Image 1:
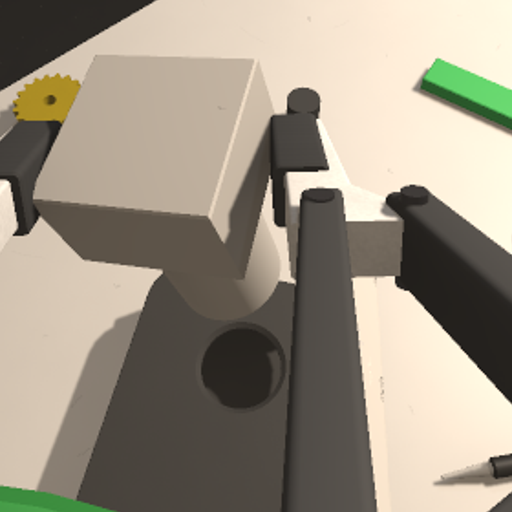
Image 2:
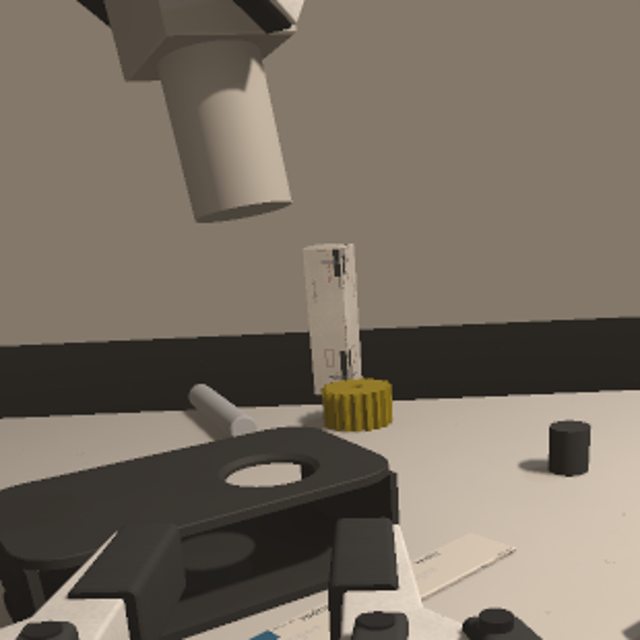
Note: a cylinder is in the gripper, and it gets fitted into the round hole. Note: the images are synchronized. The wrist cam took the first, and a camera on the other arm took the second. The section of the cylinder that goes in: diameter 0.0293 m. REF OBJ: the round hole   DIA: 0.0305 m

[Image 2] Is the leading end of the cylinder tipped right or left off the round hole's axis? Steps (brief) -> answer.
Leading end at [243, 212]
50 mm back along its center line: [200, 22]
If it were straight, that would be at [221, 13]
The difference has a component of 22.2 px left
At about 3.68 px/mm, that's 22.2 / 3.68 = 6.0 mm
Its top leans asin(6.0 / 50) = 7° that way, so its leading end points right
Final answer: Right

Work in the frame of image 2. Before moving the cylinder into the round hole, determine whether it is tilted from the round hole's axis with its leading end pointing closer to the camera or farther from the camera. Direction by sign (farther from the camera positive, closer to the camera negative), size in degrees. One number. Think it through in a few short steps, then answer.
If it were straight, the cylinder would be seen about 88° from end-on
It's seen about 96° from end-on
Its top leans 96 - 88 = 8° farther from the camera, so its leading end points closer to the camera
Final answer: -8

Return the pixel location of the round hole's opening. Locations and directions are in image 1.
[240, 365]

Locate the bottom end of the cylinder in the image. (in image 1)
[229, 270]

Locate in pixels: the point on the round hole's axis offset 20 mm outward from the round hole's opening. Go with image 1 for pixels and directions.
[238, 347]

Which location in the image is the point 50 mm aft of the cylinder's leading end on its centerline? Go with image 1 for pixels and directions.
[173, 174]

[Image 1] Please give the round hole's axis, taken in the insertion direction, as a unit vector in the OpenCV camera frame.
[0.00, 0.59, 0.81]

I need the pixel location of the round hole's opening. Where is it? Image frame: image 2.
[269, 468]

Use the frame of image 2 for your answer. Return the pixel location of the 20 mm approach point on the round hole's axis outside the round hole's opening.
[262, 410]

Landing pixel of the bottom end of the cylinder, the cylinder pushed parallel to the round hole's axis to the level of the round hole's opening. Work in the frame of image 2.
[272, 467]

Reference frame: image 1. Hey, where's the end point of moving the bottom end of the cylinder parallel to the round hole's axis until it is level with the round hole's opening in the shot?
[240, 361]

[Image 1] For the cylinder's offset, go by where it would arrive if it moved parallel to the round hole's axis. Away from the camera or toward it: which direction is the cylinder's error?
Away from the camera.

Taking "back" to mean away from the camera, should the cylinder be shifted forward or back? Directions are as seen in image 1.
forward
